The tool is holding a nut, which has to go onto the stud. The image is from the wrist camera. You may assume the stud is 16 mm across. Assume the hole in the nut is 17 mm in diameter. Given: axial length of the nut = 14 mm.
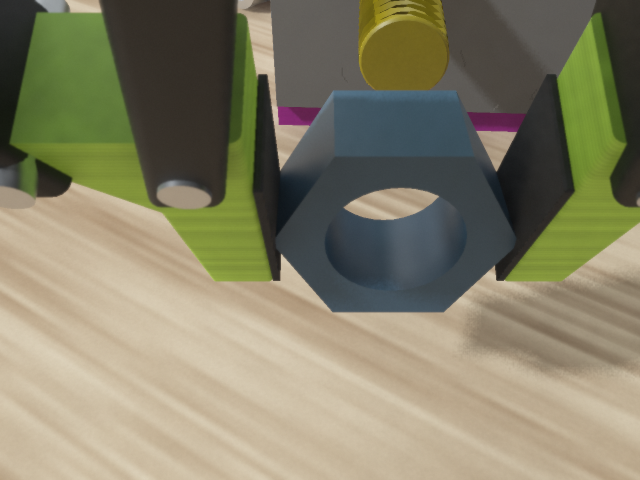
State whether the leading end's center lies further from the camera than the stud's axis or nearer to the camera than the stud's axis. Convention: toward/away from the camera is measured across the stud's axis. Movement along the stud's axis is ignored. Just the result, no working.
Nearer

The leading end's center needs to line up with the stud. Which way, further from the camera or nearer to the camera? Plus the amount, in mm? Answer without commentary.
2 mm further

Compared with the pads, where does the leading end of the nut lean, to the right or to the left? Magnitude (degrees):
0 degrees

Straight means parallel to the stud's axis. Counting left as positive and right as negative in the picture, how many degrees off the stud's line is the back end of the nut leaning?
-3°

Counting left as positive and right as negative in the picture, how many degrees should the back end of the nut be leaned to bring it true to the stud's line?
3°
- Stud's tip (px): (404, 60)
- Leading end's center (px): (387, 173)
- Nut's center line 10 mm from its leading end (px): (393, 222)
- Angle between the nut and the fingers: 66 degrees
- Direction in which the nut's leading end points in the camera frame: [0.00, -0.69, 0.72]

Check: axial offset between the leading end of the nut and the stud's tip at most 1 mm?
No
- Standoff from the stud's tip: 32 mm
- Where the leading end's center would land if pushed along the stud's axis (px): (384, 54)
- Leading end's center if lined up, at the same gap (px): (411, 180)
